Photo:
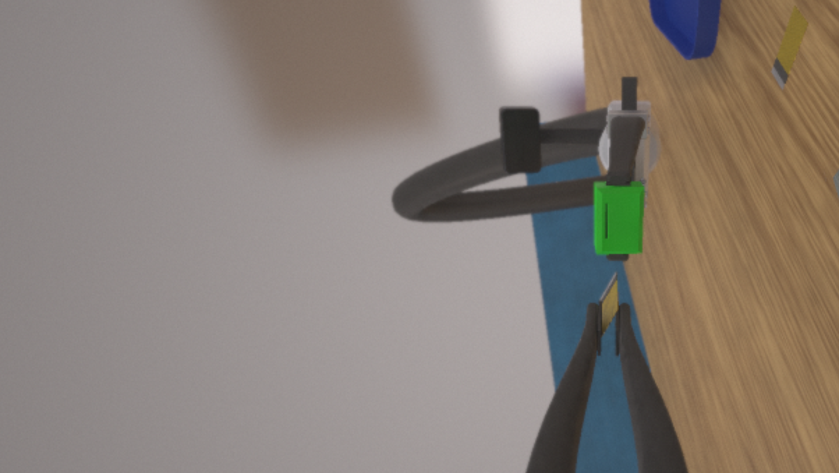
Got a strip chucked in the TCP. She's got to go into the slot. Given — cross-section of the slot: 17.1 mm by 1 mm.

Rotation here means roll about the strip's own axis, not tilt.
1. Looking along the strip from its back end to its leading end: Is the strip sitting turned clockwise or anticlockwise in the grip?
Clockwise
